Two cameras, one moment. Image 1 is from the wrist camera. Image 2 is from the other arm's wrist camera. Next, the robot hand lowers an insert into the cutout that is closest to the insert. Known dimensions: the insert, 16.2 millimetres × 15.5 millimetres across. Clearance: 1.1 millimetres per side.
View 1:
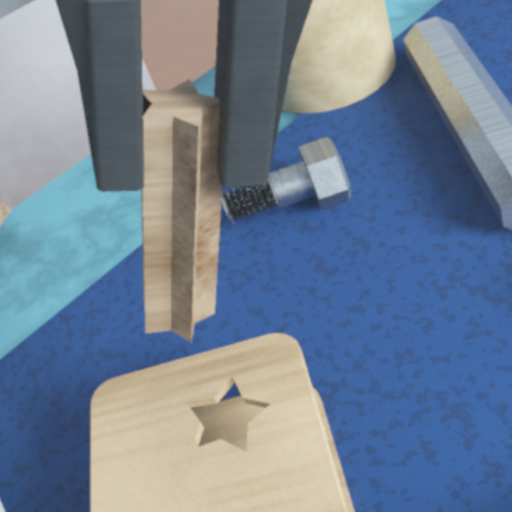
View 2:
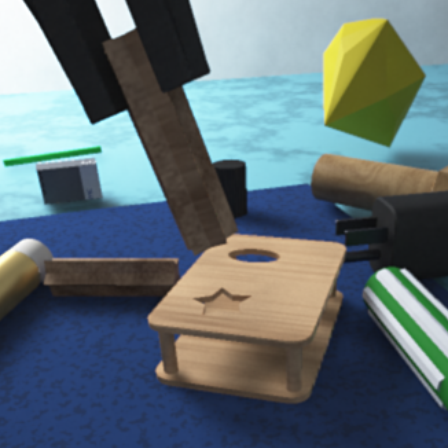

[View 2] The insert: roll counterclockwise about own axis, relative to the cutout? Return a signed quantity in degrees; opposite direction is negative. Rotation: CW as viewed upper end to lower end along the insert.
-0.8

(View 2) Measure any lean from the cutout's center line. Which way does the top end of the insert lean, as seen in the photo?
Left

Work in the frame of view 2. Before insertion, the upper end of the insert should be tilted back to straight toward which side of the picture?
Right

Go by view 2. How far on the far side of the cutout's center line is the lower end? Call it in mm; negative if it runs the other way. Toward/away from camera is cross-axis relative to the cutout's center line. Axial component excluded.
-11

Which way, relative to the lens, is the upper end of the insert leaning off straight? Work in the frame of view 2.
Away from the lens

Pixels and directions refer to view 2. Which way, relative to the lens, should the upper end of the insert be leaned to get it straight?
Toward the lens

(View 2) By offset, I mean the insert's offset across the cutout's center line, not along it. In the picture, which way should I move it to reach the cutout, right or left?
right
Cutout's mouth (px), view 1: (225, 415)
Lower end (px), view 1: (175, 314)
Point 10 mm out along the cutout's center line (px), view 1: (211, 389)
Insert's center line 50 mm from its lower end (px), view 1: (178, 124)
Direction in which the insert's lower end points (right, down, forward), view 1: [0.05, 0.80, 0.60]
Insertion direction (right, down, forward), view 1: [0.39, 0.74, 0.55]
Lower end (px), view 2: (212, 243)
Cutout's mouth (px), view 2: (221, 301)
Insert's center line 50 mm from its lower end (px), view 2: (135, 56)
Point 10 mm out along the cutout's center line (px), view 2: (220, 273)
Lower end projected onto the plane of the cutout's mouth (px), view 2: (217, 317)
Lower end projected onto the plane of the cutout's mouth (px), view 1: (210, 380)

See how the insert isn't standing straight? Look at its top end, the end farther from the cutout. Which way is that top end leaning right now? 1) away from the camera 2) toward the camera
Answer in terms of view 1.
2

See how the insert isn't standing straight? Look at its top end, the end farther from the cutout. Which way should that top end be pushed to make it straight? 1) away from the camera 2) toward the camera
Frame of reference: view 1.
1
